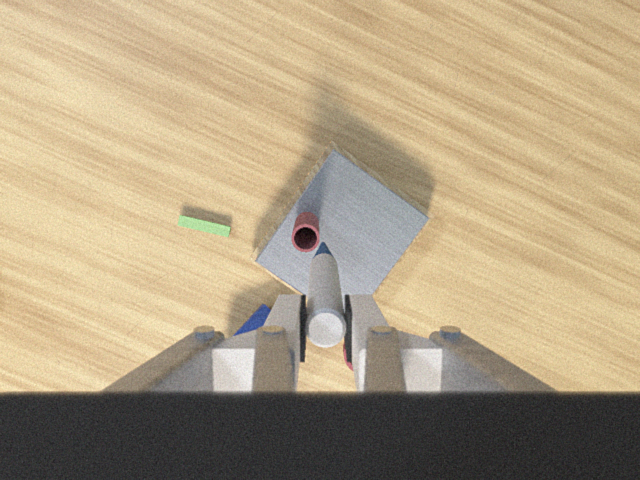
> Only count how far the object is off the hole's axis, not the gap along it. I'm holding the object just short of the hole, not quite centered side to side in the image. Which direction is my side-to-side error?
Rightward.

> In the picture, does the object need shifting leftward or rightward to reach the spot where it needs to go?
It needs shifting leftward.

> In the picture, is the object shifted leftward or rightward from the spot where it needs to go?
It's shifted rightward.

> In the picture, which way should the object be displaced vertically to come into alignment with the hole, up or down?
Down
